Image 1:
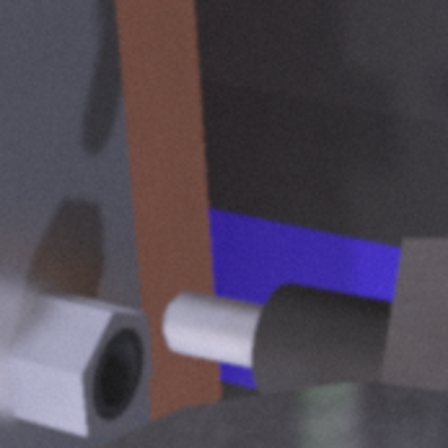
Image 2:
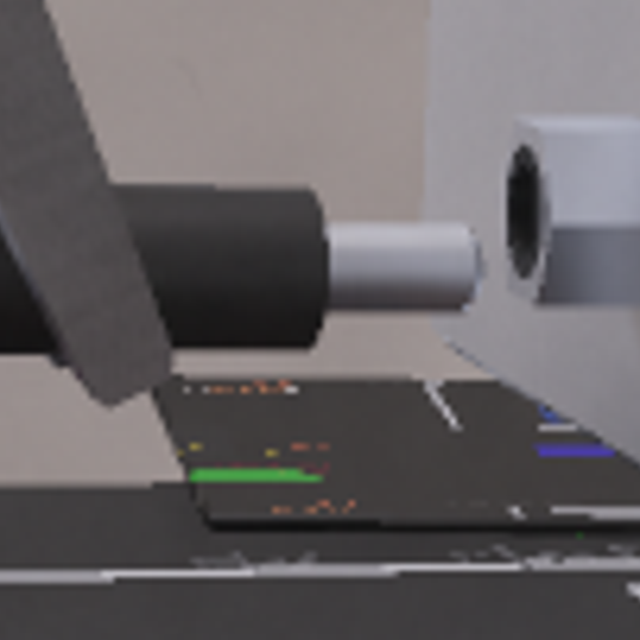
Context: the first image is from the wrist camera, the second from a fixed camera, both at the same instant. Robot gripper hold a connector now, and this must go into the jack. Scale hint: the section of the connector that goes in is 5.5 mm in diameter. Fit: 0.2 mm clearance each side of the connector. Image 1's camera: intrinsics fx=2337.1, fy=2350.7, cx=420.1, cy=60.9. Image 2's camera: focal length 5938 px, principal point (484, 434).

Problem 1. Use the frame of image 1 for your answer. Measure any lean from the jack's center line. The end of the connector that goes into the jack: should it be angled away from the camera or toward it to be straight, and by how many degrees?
Toward the camera, 2.9°

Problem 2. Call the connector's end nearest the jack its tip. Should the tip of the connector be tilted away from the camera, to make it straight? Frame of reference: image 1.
No

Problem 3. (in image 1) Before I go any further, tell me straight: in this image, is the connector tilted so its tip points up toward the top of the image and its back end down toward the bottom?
No
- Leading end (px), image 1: (174, 319)
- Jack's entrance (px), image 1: (118, 374)
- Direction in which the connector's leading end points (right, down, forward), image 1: [-0.89, -0.12, 0.44]
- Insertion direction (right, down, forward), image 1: [-0.90, -0.17, 0.40]
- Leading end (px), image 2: (473, 269)
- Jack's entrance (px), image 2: (524, 211)
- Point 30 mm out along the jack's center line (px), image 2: (57, 212)
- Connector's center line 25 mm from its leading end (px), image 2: (84, 268)
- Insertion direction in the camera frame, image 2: [0.96, -0.01, 0.27]
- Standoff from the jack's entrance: 4.7 mm
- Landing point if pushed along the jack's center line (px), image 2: (545, 268)
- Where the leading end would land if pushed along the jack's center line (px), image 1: (130, 308)

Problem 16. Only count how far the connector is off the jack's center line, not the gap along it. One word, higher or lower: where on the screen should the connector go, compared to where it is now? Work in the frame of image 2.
higher

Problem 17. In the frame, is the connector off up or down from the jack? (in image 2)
down
